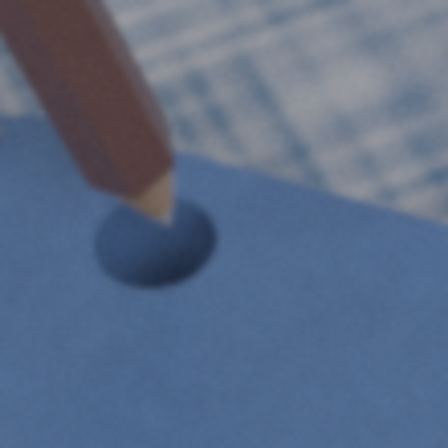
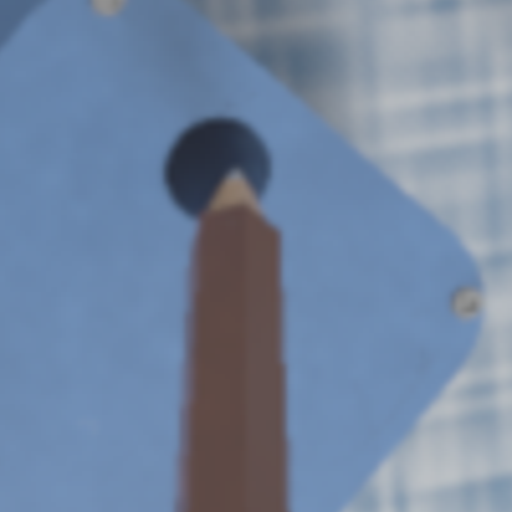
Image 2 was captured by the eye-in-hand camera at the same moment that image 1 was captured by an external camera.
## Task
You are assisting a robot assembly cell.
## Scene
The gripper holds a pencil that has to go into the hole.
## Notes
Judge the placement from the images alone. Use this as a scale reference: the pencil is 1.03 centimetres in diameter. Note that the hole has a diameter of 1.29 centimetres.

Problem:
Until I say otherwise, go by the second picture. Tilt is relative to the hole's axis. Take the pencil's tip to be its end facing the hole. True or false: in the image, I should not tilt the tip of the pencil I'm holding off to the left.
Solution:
False
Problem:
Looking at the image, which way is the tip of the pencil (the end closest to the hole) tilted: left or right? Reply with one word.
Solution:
right
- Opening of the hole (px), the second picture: (218, 170)
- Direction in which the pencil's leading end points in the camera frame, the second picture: [0.02, -0.42, 0.91]
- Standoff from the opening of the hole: 0.24 cm
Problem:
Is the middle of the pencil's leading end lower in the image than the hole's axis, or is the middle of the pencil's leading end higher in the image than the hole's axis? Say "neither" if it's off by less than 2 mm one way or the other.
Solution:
neither
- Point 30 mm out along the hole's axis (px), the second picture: (289, 235)
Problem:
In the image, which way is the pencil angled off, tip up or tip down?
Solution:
Tip up
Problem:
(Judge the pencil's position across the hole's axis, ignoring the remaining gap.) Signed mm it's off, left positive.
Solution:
-1.5 mm
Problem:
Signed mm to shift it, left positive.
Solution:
1.5 mm
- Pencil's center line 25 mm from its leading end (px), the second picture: (234, 285)
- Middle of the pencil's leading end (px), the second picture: (235, 174)
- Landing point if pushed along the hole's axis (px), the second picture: (230, 169)
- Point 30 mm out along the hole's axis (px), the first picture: (131, 31)
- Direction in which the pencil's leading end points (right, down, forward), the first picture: [0.22, 0.58, 0.78]
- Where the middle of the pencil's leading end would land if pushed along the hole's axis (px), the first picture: (168, 237)
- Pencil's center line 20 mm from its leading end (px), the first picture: (119, 137)
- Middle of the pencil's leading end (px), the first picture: (166, 220)
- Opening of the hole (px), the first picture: (155, 241)
